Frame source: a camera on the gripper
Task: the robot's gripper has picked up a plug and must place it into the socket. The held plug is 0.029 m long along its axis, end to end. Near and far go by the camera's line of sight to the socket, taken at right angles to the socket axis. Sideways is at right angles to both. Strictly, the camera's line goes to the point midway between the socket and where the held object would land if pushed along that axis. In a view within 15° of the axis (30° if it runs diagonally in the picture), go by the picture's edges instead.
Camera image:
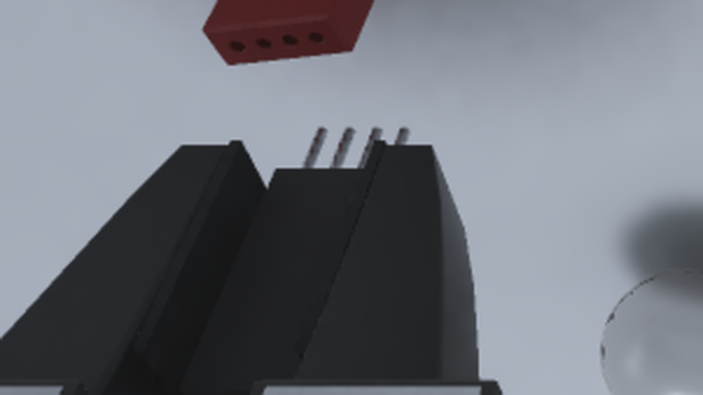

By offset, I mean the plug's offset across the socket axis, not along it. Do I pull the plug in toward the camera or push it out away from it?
Pull it in toward the camera, 3.5 mm.

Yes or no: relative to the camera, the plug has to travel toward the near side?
Yes

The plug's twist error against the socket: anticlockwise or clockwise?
The twist error is clockwise.
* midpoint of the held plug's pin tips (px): (363, 130)
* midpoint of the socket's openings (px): (276, 43)
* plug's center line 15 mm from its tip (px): (313, 259)
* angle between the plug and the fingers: 0°

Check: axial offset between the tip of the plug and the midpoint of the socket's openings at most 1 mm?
no
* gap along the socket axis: 3.2 mm
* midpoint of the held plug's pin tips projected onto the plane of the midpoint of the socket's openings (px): (373, 105)
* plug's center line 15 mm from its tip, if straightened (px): (312, 259)
